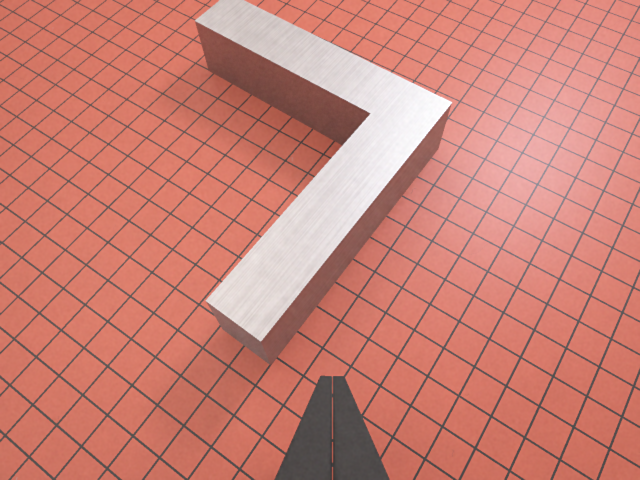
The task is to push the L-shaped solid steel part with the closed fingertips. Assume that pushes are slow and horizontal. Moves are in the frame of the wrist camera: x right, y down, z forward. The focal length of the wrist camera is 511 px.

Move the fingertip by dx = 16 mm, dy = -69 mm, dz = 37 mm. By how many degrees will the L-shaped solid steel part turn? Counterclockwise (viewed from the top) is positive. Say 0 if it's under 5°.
0
